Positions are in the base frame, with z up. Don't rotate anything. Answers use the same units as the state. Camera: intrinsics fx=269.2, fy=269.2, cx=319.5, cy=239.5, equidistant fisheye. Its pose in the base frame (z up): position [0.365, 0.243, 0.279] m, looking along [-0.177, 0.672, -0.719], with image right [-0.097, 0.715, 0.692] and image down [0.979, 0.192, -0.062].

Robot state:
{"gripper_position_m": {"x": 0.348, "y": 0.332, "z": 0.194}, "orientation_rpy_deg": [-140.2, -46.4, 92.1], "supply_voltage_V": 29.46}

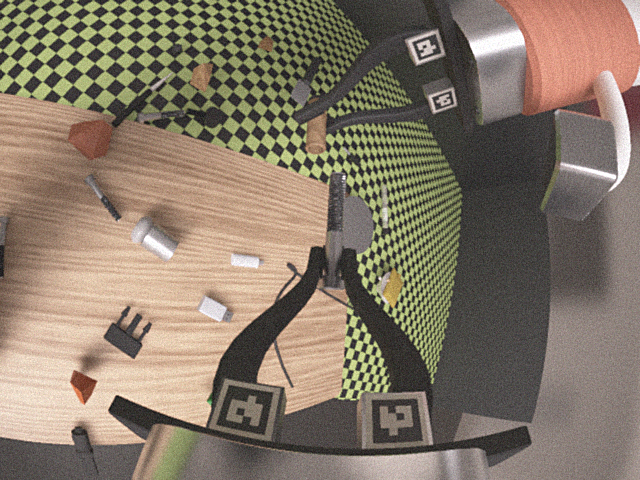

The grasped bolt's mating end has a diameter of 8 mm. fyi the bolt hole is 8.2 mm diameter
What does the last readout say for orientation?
[-140.2, -46.4, 92.1]
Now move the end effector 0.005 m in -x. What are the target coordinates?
{"x": 0.343, "y": 0.332, "z": 0.194}
